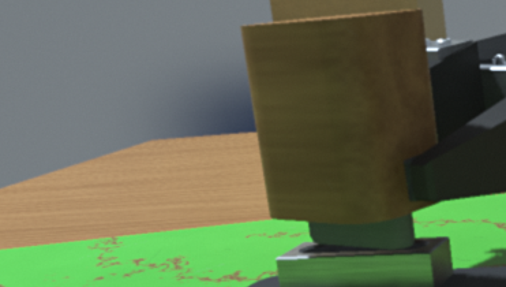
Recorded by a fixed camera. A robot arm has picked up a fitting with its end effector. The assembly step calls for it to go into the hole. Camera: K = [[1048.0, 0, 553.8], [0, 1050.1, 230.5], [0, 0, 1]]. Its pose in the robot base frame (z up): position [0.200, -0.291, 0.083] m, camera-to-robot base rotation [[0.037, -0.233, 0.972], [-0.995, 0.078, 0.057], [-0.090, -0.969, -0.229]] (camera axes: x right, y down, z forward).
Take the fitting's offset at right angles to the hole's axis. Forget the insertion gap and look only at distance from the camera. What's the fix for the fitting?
Move it away from the camera.
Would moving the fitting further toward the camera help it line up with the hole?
No
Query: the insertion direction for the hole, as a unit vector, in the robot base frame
[0.00, 0.00, -1.00]
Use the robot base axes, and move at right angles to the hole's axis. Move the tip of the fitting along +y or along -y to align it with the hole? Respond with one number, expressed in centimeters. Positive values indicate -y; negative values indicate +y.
-0.18
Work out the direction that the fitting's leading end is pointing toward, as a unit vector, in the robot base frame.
[0.00, 0.00, -1.00]
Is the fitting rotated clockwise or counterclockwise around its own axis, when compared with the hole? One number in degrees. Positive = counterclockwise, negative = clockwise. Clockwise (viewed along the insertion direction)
-21
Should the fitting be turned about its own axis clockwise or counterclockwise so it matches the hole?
counterclockwise
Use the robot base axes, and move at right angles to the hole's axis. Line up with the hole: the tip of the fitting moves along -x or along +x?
+x
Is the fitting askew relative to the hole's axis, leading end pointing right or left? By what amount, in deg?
0 deg
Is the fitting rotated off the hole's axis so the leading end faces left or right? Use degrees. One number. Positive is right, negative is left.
0
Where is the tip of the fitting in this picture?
x=362, y=242
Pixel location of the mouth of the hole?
x=363, y=246
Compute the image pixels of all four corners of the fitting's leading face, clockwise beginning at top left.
x=308, y=242, x=328, y=235, x=418, y=242, x=399, y=249
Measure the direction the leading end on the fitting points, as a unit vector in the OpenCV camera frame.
[0.09, 0.97, 0.23]
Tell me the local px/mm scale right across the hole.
4.2
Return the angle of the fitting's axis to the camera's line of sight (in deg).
77 deg
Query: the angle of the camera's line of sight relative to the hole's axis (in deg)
77 deg
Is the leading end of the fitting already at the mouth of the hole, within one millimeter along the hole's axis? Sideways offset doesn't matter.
no
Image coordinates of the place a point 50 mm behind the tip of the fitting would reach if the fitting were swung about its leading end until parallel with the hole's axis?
x=332, y=26
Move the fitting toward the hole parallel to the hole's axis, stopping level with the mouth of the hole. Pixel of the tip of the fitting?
x=363, y=254
